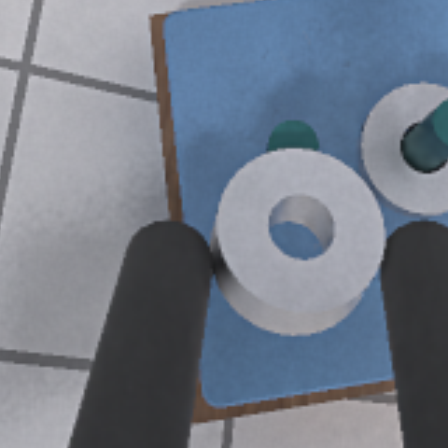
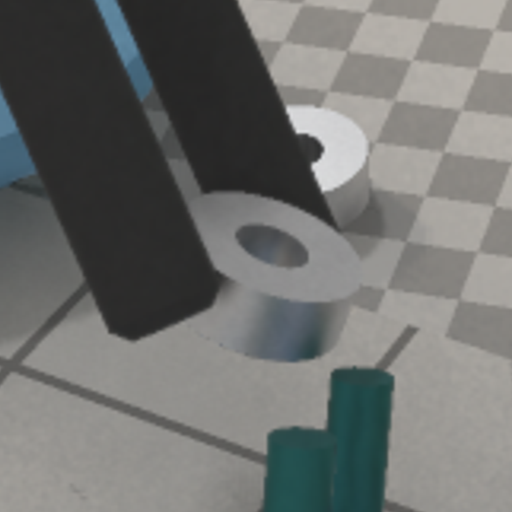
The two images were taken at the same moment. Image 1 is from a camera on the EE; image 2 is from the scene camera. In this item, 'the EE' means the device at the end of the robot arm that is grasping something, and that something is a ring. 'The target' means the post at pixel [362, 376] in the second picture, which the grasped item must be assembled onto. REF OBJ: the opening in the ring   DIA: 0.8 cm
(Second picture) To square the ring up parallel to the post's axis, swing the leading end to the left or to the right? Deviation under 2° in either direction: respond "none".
right
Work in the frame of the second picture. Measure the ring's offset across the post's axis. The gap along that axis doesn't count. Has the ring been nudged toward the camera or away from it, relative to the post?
Away from it
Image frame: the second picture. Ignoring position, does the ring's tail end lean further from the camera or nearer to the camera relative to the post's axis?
nearer
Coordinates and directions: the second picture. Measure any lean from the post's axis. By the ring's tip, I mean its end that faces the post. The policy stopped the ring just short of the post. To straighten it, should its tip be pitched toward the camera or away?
Its tip should be pitched toward the camera.
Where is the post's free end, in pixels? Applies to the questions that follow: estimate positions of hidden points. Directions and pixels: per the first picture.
[293, 145]
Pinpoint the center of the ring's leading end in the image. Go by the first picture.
[290, 252]
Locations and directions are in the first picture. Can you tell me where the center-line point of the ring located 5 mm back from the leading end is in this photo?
[297, 236]
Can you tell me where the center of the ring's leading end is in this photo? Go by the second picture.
[248, 307]
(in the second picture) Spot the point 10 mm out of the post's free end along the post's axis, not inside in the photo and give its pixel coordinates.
[369, 282]
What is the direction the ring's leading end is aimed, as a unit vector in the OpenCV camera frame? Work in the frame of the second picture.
[-0.37, 0.81, 0.46]
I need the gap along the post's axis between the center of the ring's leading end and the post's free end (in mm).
5 mm
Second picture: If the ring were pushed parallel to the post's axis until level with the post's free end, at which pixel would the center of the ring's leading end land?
[245, 351]
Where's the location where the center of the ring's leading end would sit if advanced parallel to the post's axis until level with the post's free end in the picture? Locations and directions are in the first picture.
[288, 254]
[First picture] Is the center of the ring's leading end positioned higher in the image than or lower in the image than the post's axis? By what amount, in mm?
lower, 14 mm
